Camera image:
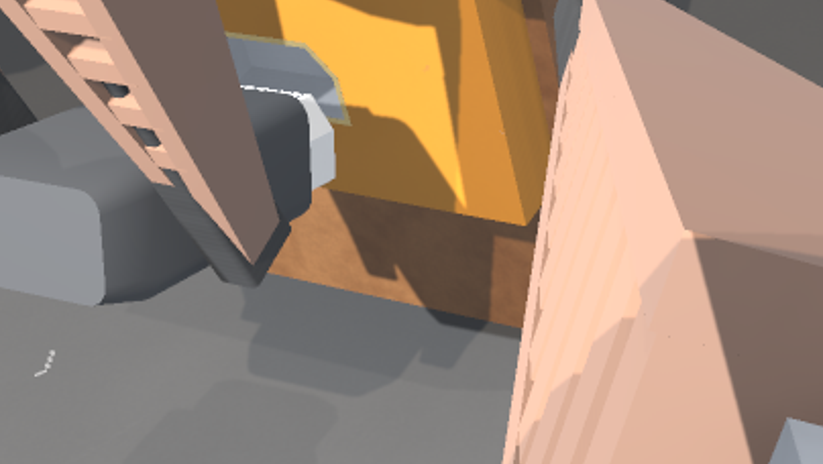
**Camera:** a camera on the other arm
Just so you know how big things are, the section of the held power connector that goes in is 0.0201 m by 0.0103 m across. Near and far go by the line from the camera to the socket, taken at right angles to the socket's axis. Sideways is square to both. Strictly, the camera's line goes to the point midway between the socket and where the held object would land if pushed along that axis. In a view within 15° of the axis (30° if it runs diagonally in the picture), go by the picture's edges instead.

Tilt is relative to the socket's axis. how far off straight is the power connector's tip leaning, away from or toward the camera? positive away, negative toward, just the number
+16°
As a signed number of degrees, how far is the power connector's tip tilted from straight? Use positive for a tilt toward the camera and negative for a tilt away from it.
-16°
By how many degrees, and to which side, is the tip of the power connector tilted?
14° to the right
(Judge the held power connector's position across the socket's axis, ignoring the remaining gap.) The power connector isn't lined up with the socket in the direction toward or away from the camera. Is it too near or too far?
Too near
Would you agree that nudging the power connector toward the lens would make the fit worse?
Yes
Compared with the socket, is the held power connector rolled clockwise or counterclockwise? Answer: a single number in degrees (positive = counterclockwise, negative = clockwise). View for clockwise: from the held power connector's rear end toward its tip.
0
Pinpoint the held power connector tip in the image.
(266,127)
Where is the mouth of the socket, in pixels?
(269,75)
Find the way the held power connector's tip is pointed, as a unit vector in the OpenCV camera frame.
[0.45, -0.24, 0.86]
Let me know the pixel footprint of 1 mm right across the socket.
7.7
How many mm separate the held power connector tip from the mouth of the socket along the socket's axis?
9.8 mm
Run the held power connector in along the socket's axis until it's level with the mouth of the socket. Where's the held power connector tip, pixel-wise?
(308,83)
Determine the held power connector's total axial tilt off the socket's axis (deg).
21
